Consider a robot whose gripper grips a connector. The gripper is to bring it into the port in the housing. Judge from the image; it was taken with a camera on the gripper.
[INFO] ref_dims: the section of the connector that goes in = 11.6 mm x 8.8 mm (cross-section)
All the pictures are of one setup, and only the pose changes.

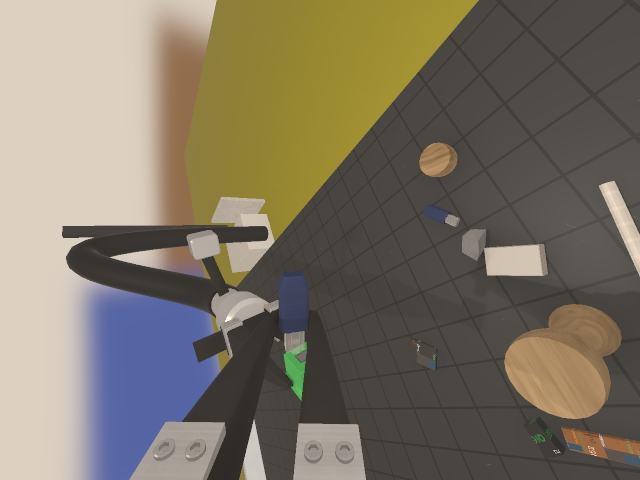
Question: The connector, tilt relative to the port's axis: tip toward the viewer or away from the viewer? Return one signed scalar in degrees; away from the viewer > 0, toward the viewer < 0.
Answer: -3

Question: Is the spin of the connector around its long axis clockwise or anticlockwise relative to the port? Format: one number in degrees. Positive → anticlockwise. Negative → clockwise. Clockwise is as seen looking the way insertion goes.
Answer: -21
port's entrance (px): x=305, y=354
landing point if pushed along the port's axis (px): x=296, y=363
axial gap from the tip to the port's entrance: 12.4 mm

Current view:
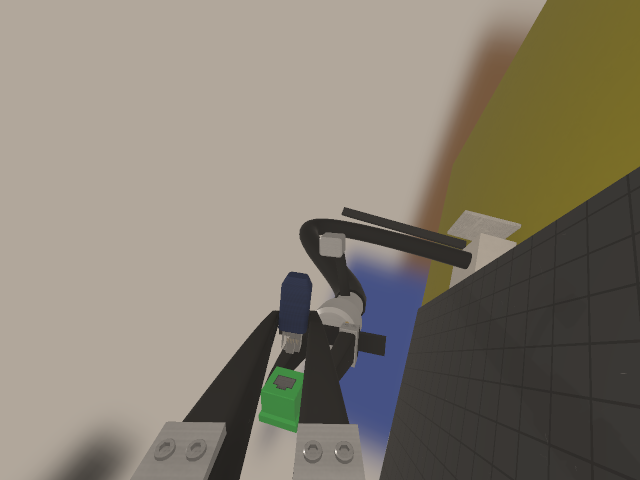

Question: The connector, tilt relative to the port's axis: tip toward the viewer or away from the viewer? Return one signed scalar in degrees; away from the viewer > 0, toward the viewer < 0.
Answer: 3

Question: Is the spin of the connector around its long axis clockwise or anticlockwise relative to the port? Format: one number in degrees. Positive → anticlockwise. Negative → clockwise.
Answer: 11
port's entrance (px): x=284, y=381
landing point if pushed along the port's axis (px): x=291, y=375
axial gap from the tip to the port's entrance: 21.1 mm

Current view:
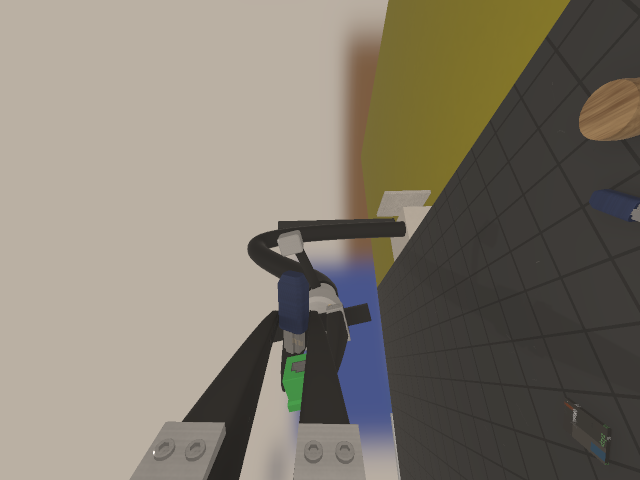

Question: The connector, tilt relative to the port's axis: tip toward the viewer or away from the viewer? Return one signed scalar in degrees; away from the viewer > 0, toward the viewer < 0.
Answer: 5

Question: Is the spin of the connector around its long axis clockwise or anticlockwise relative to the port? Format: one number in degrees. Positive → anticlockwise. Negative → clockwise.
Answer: -28
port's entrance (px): x=300, y=365
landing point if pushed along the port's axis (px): x=301, y=368
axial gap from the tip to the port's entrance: 15.6 mm
